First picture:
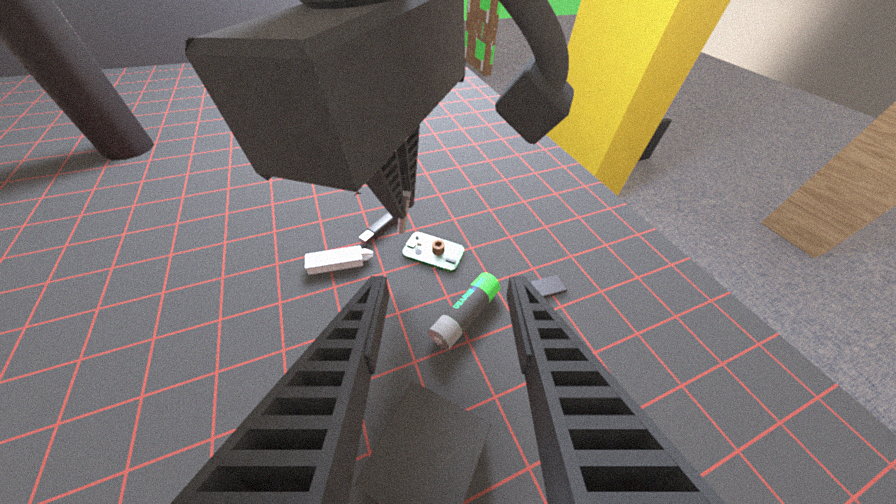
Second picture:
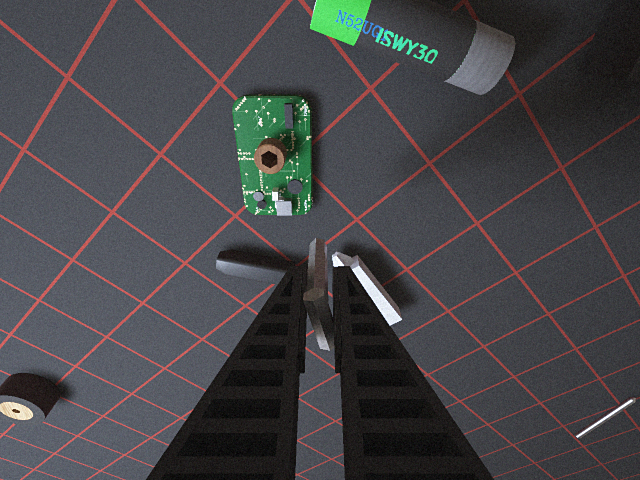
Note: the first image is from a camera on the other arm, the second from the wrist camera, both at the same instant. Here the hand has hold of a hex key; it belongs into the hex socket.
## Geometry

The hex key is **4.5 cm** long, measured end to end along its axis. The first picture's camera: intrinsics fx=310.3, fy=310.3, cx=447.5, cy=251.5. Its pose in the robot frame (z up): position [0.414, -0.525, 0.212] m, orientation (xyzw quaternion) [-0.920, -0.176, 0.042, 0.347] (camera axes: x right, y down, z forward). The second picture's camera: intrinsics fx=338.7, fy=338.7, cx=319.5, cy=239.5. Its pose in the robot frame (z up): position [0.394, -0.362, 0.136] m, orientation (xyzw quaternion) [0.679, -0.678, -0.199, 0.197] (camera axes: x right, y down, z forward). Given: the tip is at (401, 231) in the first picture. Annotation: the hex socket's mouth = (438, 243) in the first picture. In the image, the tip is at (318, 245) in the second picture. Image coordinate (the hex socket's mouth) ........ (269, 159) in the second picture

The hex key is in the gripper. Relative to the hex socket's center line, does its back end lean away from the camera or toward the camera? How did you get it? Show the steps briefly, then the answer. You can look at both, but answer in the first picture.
If it were straight, the hex key would be seen about 45° from end-on
It's seen about 41° from end-on
Its back end leans 45 - 41 = 4° toward the camera, so its tip points away from the camera
=> toward
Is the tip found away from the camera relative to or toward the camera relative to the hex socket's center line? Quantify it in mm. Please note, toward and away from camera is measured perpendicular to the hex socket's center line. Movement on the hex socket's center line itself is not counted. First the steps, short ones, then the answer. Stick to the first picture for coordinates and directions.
The first picture: tip at (401, 231), hex socket at (438, 243)
The second picture: tip at (318, 245), hex socket at (269, 159)
Let g be the gap along the axis, d the offset away from the first picture's camera, and s the offset to the right in the first picture
s ≈ -32.7 mm
In the first picture it looks 9.7 mm out along the axis: 0.67 g + 0.74 d + 0.06 s = 9.7
In the second picture it looks 29.8 mm across the axis (right is positive): -0.65 d - 0.76 s = 29.8
Solving: g = 25.8 mm, d = -7.6 mm
=> toward, 7.6 mm
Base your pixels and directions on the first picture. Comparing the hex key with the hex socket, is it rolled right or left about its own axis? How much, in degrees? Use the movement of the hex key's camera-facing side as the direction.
right, 16 degrees
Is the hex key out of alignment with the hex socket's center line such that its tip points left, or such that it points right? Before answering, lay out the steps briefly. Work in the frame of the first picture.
Tip at (401, 231)
30 mm back along its center line: (404, 206)
If it were straight, that would be at (398, 204)
The difference has a component of 5.5 px right
At about 1.3 px/mm, that's 5.5 / 1.3 = 4.2 mm
Its back end leans asin(4.2 / 30) = 8° that way, so its tip points left
=> left
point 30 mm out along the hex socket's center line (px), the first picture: (439, 220)
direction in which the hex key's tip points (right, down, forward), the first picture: [-0.19, 0.60, 0.77]
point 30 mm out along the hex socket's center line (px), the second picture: (258, 188)
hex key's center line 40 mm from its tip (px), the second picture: (316, 301)
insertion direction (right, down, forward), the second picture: [0.00, -0.54, 0.84]
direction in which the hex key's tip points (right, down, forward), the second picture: [0.01, -0.40, 0.92]
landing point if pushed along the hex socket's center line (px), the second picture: (318, 214)
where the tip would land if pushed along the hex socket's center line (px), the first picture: (403, 251)
